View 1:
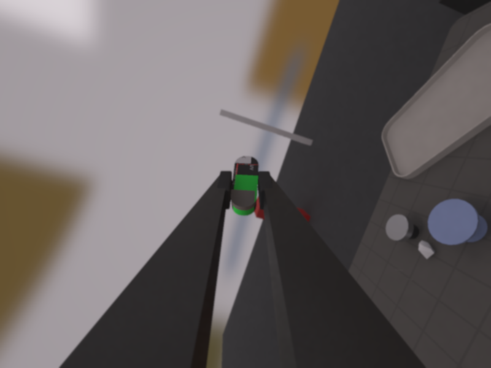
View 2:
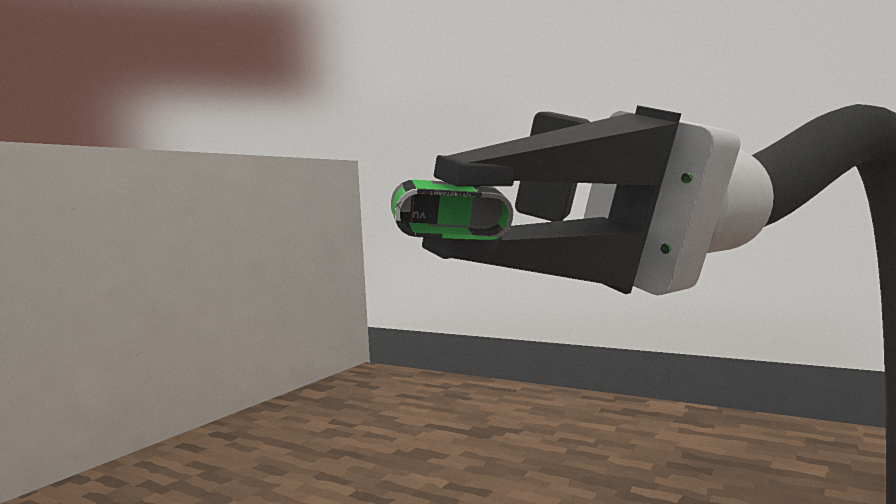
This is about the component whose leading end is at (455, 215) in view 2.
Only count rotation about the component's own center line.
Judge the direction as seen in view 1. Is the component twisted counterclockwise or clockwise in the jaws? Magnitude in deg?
4.0 degrees clockwise

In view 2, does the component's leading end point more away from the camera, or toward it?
toward
